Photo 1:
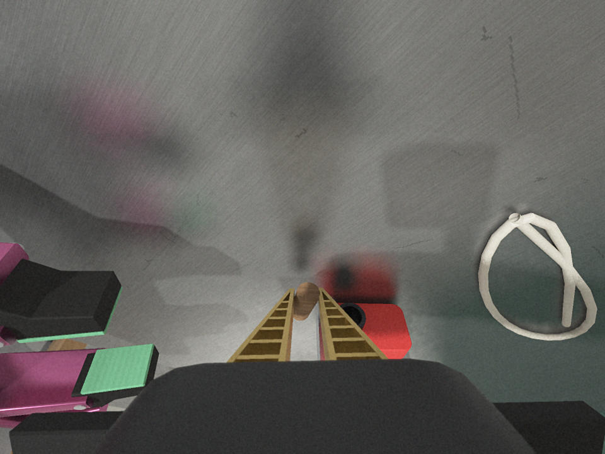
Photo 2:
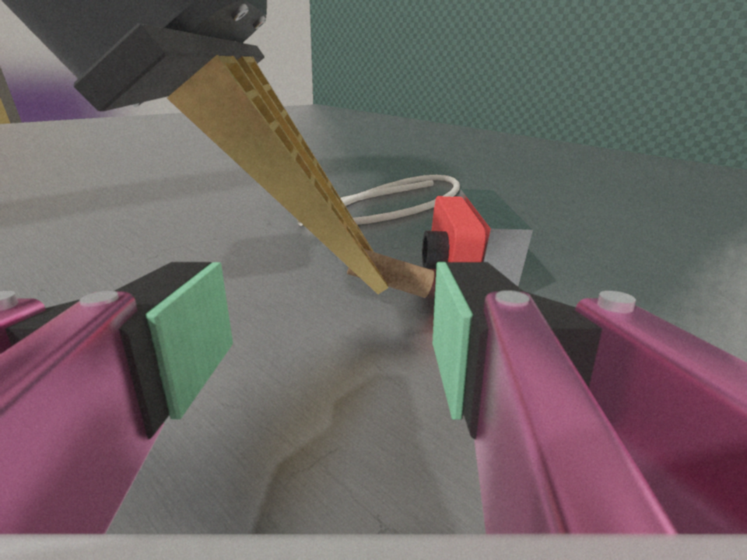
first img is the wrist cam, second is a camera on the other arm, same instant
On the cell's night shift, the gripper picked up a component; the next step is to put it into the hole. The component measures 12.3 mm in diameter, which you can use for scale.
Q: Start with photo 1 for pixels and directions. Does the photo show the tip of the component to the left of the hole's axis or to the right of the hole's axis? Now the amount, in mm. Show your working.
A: Tip at (300, 310), hole at (350, 315)
Gap along the axis ≈ 3.1 mm
Pushed straight in, it lands at (299, 313)
Its miss has a component of 50.4 px to the left
Scale that way ≈ 1.59 px/mm
Offset = 50.4 / 1.59 = 31.7 mm
So: 31.7 mm left
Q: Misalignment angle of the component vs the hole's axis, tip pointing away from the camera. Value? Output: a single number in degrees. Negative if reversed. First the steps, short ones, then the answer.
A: If it were straight, the component would be seen about 30° from end-on
It's seen about 16° from end-on
Its tail end leans 30 - 16 = 14° nearer to the camera, so its tip points further from the camera
So: 14
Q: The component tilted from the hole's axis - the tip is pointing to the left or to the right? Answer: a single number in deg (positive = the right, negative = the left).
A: -8
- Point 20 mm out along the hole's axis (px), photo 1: (356, 298)
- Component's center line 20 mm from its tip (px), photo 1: (304, 301)
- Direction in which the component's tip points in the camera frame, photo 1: [-0.14, 0.50, 0.86]
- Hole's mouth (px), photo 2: (425, 249)
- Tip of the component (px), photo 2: (428, 284)
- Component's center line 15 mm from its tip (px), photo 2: (395, 274)
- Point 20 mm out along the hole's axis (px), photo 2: (385, 248)
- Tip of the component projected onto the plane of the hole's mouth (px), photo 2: (435, 284)
